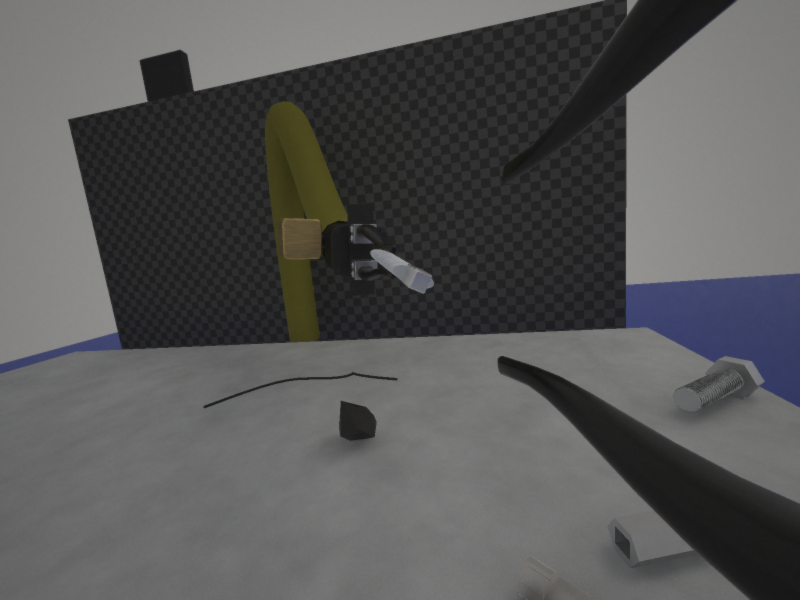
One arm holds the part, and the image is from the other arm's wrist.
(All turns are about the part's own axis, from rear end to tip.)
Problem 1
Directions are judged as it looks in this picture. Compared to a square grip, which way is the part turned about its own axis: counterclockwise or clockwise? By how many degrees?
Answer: 23.9° clockwise

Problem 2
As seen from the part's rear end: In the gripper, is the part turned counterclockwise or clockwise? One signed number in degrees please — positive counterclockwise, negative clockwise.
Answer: 23.9

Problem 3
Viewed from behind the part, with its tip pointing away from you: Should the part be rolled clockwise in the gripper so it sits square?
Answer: yes

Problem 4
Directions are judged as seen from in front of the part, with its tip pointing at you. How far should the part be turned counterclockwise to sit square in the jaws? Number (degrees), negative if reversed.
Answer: 23.9
